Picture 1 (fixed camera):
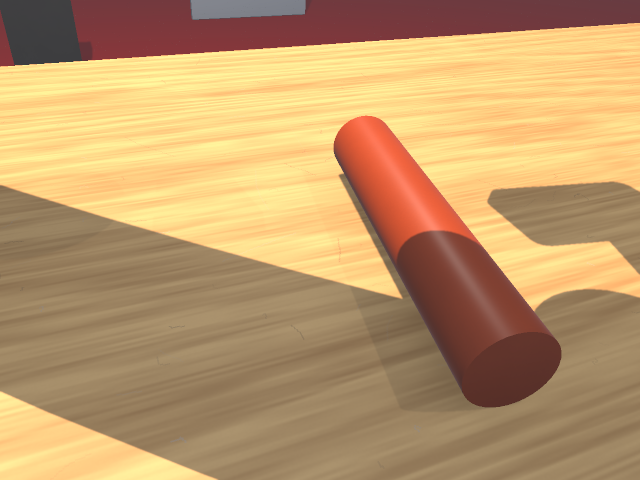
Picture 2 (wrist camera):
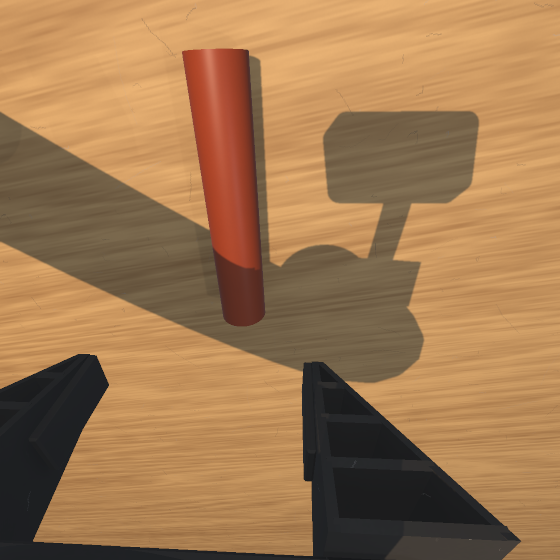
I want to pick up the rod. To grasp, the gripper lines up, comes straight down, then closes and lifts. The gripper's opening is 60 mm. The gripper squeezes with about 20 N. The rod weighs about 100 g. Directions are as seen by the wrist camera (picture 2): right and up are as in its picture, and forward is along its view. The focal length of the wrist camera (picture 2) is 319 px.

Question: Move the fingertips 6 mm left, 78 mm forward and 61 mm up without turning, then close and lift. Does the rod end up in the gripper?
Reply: No.

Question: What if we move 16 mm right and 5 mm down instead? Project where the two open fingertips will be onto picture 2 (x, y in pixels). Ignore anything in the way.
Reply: [155, 387] and [354, 394]

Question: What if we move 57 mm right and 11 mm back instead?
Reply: [292, 381] and [520, 389]
